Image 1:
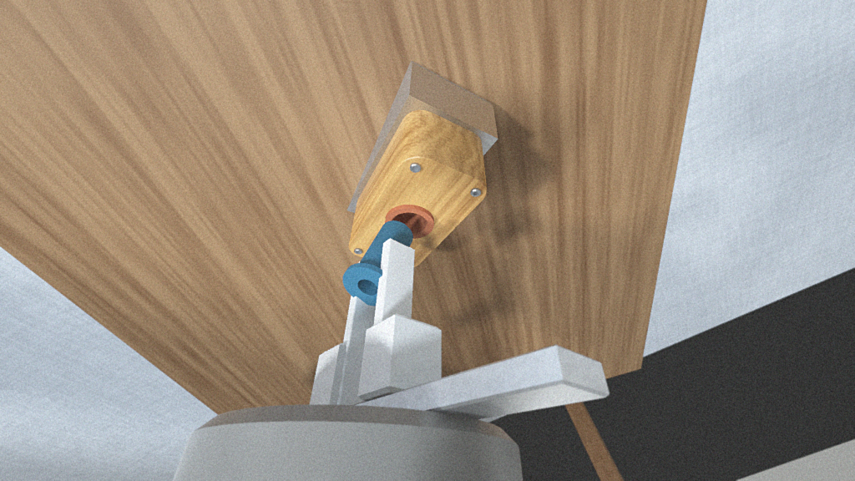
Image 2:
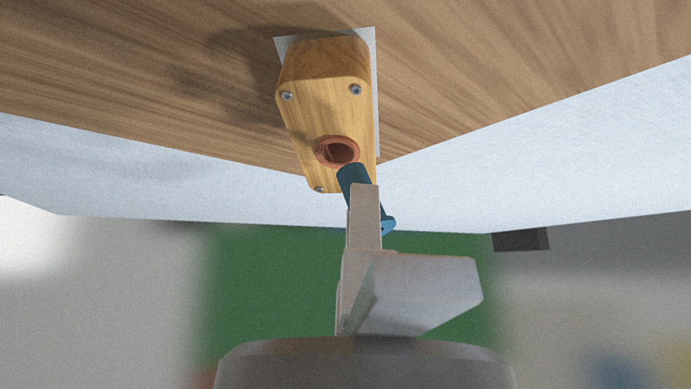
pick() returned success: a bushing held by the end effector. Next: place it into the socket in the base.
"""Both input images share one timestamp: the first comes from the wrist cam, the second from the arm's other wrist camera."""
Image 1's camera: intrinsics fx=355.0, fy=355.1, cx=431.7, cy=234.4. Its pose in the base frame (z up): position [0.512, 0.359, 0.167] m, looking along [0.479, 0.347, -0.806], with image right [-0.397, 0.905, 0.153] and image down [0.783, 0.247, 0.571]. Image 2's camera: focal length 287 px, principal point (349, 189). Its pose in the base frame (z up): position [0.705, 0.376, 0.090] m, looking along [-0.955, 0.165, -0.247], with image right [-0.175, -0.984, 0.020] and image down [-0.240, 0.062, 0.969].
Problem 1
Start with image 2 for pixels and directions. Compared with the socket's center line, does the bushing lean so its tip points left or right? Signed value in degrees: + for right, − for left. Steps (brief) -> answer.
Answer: Tip at (350, 171)
10 mm back along its center line: (358, 190)
If it were straight, that would be at (349, 190)
The difference has a component of 8.2 px right
At about 2.35 px/mm, that's 8.2 / 2.35 = 3.5 mm
Its tail end leans asin(3.5 / 10) = 20° that way, so its tip points left
Answer: -20

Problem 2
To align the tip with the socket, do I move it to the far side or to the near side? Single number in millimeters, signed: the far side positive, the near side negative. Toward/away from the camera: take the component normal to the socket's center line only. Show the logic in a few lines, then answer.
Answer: Image 2: tip at (350, 171), socket at (337, 154)
Image 1: tip at (397, 234), socket at (409, 224)
Let g be the gap along the axis, d the offset away from image 2's camera, and s the offset to the right in image 2
s ≈ 6.2 mm
In image 2 it looks 7.0 mm out along the axis: 0.75 g + 0.66 d - 0.02 s = 7.0
In image 1 it looks 4.4 mm out along the axis: 0.79 g - 0.52 d - 0.33 s = 4.4
Solving: g = 8.7 mm, d = 0.9 mm
Answer: -0.9
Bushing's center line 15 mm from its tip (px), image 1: (383, 258)
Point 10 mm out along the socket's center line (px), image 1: (408, 243)
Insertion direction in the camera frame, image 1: [0.02, -0.80, 0.59]
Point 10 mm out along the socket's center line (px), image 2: (336, 171)
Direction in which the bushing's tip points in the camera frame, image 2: [-0.33, -0.82, 0.47]
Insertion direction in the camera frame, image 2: [0.02, -0.82, 0.57]
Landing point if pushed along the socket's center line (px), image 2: (350, 156)
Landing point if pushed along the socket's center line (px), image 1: (398, 217)
